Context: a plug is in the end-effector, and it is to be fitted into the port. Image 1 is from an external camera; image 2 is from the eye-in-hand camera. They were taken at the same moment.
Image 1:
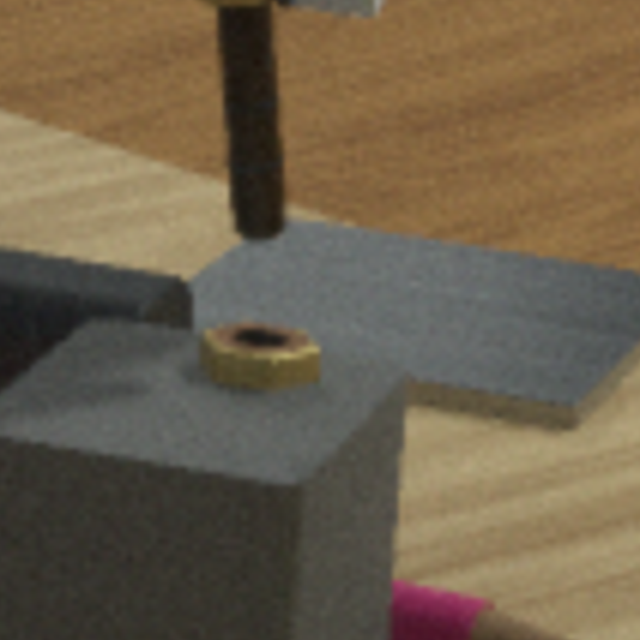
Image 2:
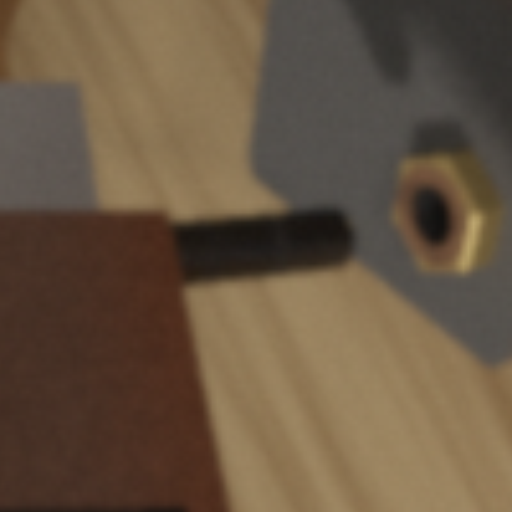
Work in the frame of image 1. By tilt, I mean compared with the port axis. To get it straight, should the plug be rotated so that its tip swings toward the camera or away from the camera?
Toward the camera

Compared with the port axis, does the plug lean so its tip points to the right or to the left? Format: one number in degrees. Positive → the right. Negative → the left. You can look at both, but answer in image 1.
+7

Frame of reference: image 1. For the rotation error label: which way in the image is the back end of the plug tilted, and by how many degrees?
Left, 7°

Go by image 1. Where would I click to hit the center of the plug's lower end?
[260, 234]

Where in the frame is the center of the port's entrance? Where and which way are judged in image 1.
[260, 338]

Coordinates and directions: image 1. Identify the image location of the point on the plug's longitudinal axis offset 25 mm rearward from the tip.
[246, 33]

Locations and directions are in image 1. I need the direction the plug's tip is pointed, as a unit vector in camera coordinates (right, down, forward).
[0.14, 0.94, 0.32]

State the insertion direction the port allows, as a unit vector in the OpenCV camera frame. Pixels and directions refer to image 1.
[0.00, 0.96, 0.27]

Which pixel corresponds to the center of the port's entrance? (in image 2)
[431, 215]

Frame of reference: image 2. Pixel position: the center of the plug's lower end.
[344, 237]

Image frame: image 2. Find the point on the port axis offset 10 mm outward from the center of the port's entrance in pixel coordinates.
[360, 237]

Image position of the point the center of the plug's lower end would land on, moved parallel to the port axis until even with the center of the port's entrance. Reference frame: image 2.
[434, 209]

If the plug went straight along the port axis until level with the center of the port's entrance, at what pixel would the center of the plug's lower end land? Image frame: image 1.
[253, 336]
